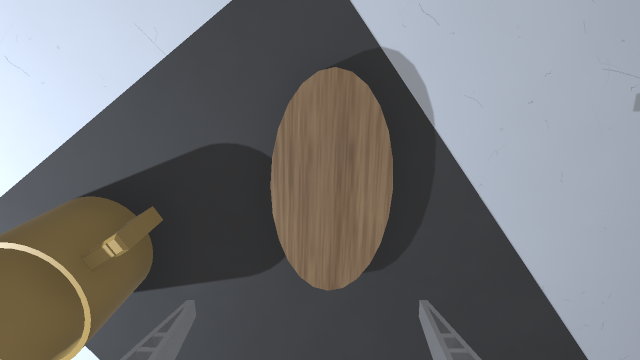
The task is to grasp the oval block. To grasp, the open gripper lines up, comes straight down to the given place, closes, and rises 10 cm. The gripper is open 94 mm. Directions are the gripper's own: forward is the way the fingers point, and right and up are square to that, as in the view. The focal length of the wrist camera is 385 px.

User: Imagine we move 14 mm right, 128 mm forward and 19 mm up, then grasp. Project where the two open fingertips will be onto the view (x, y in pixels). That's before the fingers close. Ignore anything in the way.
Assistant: (270, 182) and (399, 181)

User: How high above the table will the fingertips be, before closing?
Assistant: 4 mm

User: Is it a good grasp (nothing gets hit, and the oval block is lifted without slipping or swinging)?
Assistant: Yes

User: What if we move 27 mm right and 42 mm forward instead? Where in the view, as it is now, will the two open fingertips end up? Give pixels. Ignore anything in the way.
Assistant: (271, 261) and (452, 261)

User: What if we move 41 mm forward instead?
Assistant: (221, 262) and (401, 261)

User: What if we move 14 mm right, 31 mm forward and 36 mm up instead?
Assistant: (238, 202) and (438, 201)

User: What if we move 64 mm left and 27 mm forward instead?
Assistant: (85, 275) and (274, 275)
